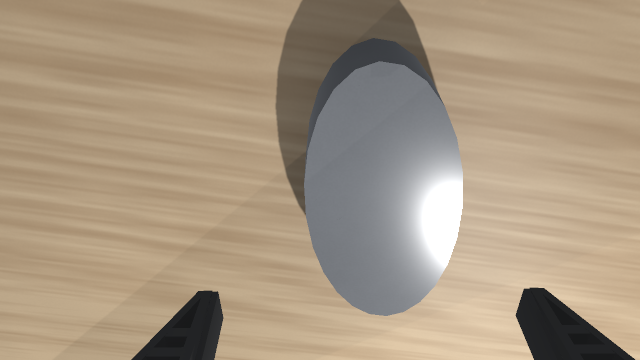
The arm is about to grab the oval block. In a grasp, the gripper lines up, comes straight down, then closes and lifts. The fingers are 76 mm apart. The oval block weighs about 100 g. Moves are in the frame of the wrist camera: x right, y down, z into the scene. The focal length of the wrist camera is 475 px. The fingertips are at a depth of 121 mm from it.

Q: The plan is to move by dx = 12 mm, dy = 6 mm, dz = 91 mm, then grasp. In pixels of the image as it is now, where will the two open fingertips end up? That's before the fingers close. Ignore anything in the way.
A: (289, 264) and (460, 262)

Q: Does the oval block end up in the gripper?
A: Yes.

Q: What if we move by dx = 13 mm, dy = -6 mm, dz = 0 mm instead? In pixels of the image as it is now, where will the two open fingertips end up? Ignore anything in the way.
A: (273, 279) and (571, 276)

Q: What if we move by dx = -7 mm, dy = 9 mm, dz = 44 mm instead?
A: (226, 297) and (444, 295)

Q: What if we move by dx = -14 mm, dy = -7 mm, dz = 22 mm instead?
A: (189, 262) and (441, 259)

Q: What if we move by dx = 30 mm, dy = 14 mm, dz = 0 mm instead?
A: (336, 357) and (635, 355)
